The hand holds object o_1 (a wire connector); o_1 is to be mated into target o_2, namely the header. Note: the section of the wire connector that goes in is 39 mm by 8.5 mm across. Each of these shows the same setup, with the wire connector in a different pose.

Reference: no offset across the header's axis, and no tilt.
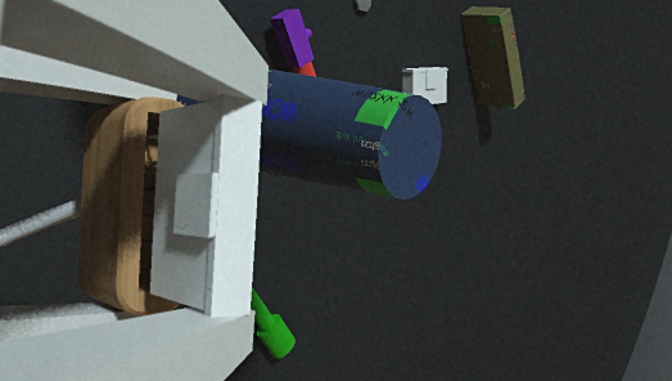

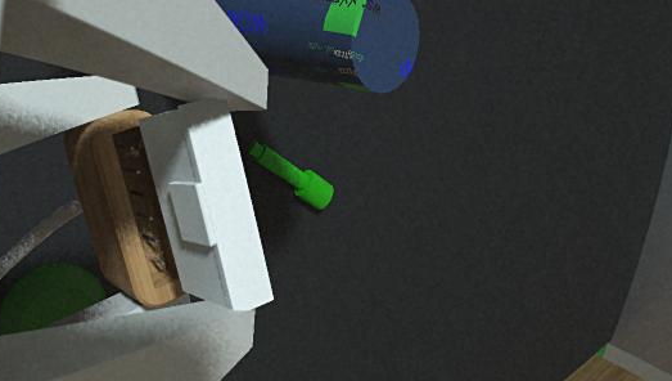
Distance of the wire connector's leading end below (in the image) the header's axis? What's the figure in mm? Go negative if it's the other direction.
-3

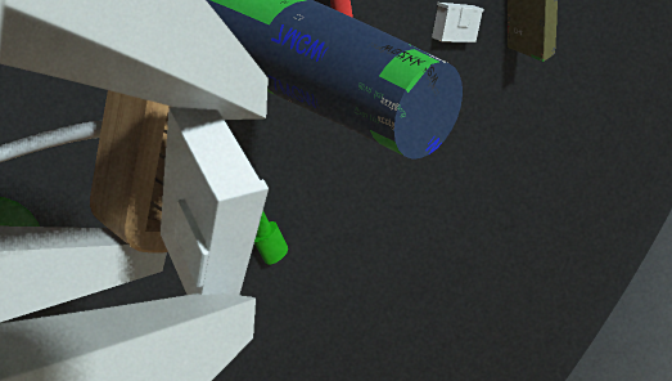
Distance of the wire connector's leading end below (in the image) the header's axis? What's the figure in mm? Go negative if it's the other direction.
4

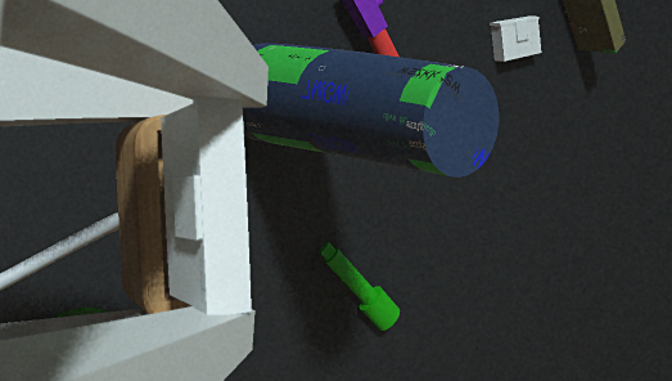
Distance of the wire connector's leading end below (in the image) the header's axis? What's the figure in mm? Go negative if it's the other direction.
-2

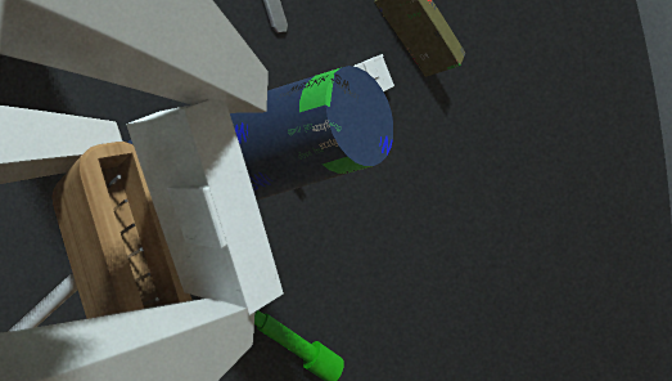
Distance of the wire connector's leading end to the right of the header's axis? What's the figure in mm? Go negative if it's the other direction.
2

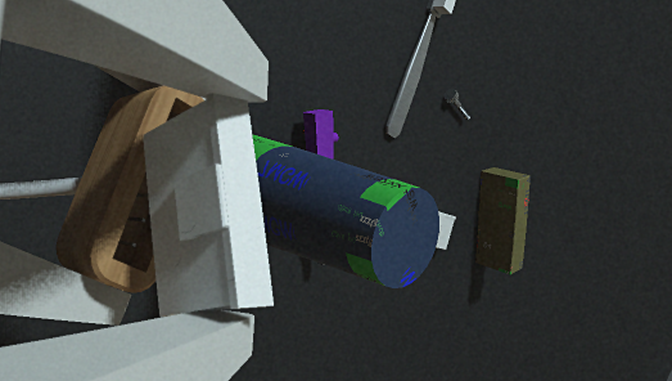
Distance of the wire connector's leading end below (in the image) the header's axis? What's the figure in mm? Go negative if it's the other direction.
9

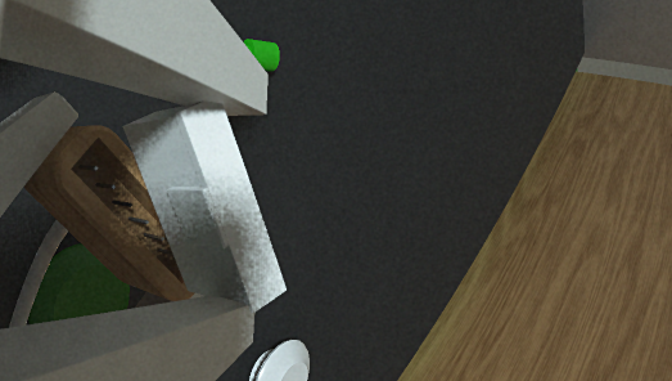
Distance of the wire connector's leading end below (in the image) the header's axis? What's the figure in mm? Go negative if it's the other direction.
-4

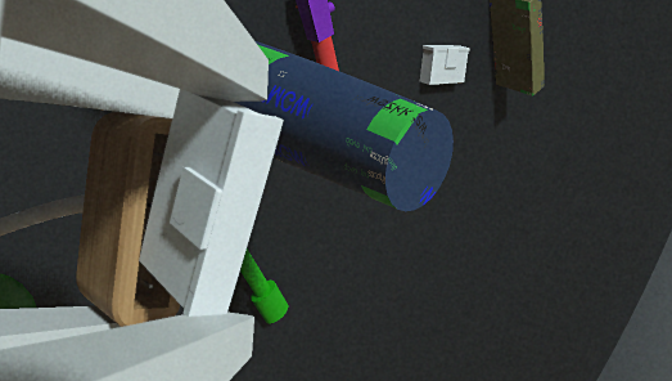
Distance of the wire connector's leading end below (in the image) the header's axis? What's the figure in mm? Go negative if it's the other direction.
-10
